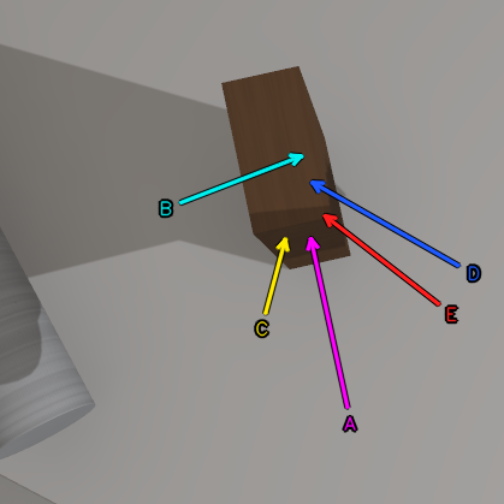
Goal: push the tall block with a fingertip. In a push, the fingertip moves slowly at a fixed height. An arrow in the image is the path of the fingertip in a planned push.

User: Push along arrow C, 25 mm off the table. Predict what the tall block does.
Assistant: It slides along with almost no turn.
